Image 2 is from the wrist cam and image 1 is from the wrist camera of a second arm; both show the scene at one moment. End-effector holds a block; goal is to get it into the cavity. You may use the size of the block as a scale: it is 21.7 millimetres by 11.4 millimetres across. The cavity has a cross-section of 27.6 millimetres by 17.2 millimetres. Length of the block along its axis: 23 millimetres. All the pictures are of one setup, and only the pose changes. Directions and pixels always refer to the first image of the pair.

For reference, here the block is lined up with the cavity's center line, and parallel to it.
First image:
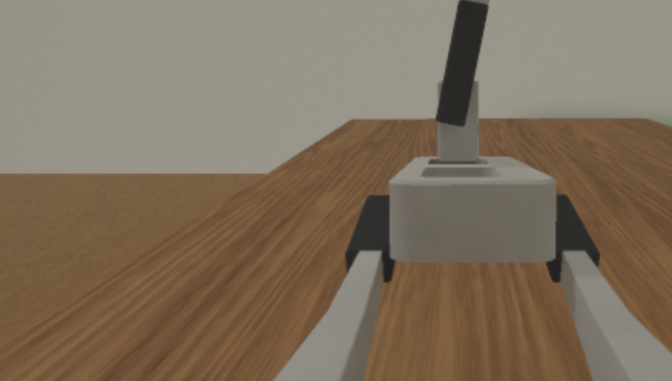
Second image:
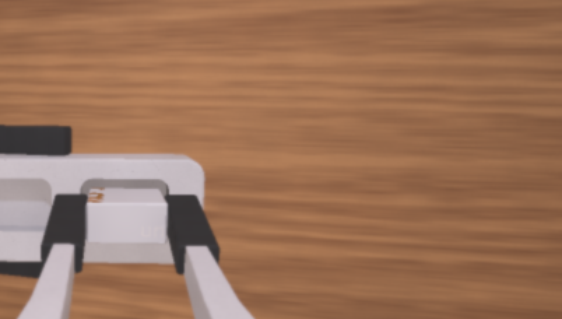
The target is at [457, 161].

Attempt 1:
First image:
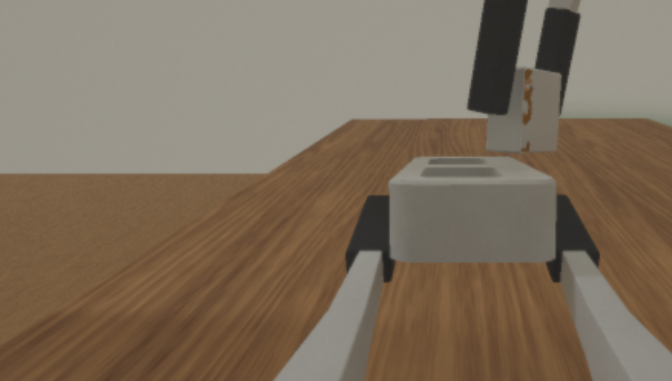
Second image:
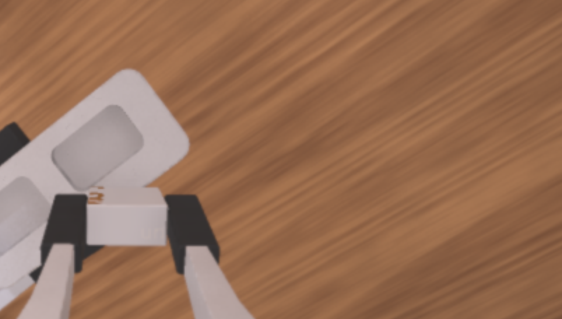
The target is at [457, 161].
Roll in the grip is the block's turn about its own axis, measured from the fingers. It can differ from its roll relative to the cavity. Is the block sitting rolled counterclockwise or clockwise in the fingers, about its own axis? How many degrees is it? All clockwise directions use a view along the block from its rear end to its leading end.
0.0°

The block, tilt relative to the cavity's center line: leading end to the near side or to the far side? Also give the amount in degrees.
0.9° to the far side

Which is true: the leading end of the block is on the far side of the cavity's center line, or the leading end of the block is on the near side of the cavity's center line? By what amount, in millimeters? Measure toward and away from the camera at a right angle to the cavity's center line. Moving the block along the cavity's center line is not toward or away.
2.4 mm to the near side

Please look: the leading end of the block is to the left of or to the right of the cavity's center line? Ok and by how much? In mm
18.9 mm right
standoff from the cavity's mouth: 3.1 mm

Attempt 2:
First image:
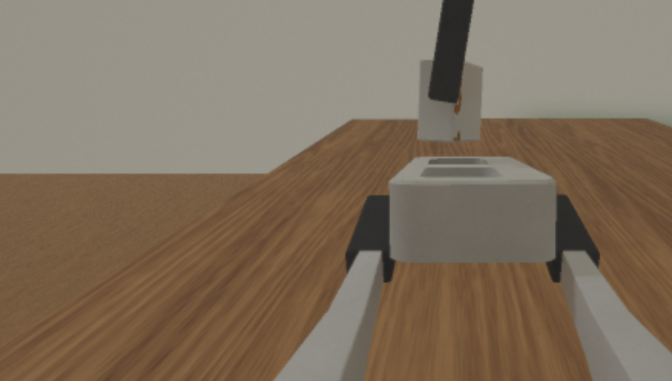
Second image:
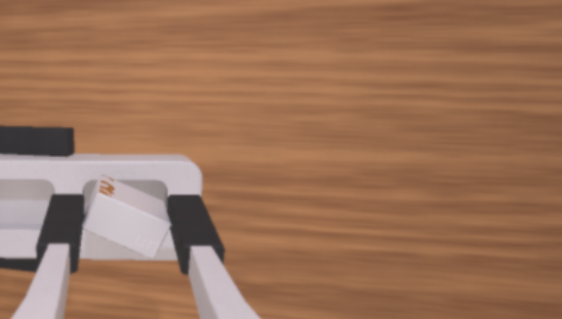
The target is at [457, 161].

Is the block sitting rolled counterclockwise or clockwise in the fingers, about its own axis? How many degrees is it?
23.6° clockwise

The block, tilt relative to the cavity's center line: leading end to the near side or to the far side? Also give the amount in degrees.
0.5° to the far side

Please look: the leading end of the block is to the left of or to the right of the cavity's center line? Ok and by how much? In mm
2.3 mm left
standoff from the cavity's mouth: 6.1 mm
